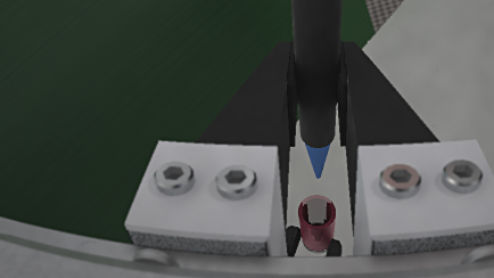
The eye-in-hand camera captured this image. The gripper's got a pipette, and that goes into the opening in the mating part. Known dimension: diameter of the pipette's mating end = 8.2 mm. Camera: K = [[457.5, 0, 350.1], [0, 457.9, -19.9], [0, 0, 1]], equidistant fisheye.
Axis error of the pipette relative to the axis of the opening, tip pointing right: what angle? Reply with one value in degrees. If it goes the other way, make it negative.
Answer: 0
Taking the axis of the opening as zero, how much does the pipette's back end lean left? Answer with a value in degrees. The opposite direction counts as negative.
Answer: 0
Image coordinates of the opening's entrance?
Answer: [316, 212]
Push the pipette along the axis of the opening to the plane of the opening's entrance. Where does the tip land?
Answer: [318, 181]
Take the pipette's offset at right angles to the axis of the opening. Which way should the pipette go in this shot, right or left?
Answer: It should go left.
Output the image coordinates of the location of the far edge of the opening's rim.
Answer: [316, 198]
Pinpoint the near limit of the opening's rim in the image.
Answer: [317, 226]
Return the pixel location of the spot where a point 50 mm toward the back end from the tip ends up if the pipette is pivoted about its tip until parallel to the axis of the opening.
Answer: [317, 95]
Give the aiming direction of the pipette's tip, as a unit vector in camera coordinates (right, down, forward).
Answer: [-0.05, 0.73, 0.68]
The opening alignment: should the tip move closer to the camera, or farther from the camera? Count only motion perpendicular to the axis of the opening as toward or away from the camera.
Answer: Closer
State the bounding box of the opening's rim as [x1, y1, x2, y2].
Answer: [301, 198, 332, 226]
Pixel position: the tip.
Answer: [318, 176]
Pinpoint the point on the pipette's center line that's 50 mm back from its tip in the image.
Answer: [317, 95]
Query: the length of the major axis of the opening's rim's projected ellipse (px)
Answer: 31 px
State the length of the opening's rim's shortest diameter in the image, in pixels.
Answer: 28 px
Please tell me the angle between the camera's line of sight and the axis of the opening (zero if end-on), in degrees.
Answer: 18 deg
